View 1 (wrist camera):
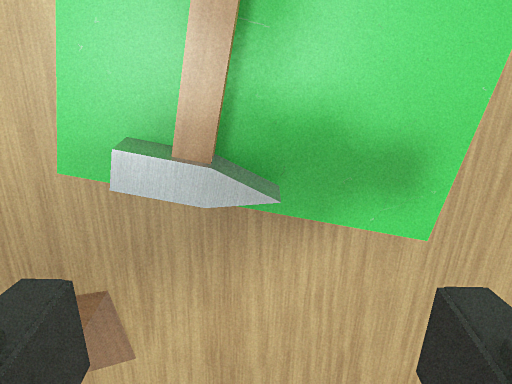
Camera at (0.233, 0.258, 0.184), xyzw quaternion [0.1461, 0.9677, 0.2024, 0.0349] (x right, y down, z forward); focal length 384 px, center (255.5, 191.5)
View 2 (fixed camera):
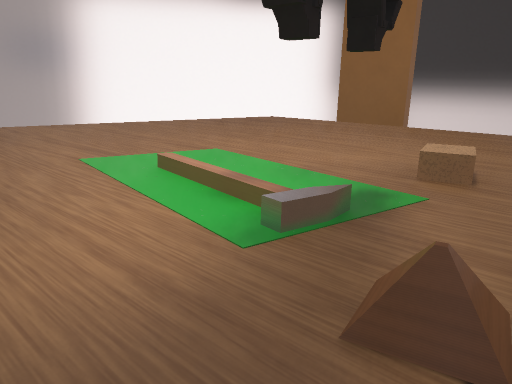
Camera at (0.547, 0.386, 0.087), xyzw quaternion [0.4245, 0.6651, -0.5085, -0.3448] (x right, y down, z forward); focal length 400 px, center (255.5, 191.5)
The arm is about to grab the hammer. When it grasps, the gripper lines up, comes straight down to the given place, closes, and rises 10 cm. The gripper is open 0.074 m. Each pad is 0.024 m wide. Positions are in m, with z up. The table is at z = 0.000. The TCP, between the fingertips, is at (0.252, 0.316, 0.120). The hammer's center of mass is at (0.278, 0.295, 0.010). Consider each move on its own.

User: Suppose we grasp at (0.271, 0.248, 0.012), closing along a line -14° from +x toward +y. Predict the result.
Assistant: It's held firmly, and lifts cleanly.

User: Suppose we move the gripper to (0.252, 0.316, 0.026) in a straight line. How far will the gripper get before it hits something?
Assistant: All the way

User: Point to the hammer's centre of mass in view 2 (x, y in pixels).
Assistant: (287, 200)
